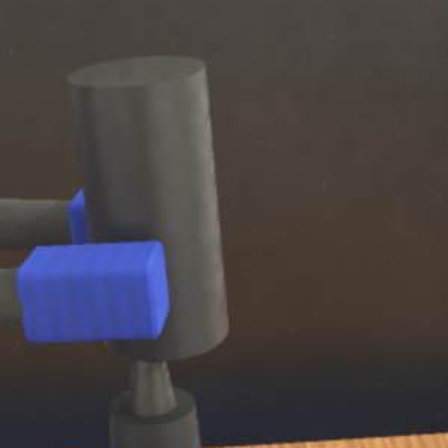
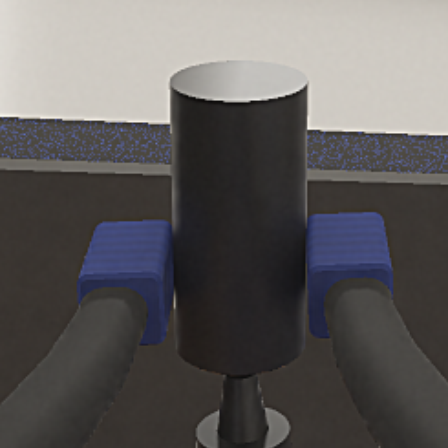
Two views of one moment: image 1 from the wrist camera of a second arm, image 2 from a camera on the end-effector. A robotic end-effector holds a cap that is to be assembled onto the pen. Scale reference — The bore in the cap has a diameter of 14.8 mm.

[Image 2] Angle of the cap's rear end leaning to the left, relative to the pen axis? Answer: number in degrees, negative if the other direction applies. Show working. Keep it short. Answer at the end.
Leading end at (240, 343)
30 mm back along its center line: (239, 120)
If it were straight, that would be at (229, 118)
The difference has a component of 9.0 px to the right
At about 8.21 px/mm, that's 9.0 / 8.21 = 1.1 mm
Its rear end leans asin(1.1 / 30) = 2° that way, so its leading end points to the left
Final answer: -2

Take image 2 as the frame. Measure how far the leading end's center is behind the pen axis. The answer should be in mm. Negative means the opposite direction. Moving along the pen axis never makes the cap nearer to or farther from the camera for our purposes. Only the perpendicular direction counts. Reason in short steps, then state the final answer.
Image 2: leading end at (240, 343), pen at (240, 371)
Image 1: leading end at (166, 335), pen at (148, 352)
Let g be the gap along the axis, d the offset away from image 2's camera, and s the offset to the right in image 2
s ≈ 0.2 mm
In image 2 it looks 3.5 mm out along the axis: 0.89 g + 0.46 d = 3.5
In image 1 it looks 2.6 mm across the axis (right is positive): 0.99 d - 0.13 s = 2.6
Solving: g = 2.6 mm, d = 2.7 mm
Final answer: 2.7

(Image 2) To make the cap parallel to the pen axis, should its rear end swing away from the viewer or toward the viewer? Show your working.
Leading end at (240, 343)
30 mm back along its center line: (239, 120)
If it were straight, that would be at (229, 118)
The difference has a component of 2.6 px toward the viewer
At about 2.39 px/mm, that's 2.6 / 2.39 = 1.1 mm
Its rear end leans asin(1.1 / 30) = 2° that way, so its leading end points away from the viewer
Final answer: Away
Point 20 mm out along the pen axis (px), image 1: (136, 209)
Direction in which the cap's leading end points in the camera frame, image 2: [-0.01, 0.97, 0.26]
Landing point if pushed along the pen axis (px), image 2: (241, 361)
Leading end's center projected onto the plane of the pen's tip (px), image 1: (167, 352)
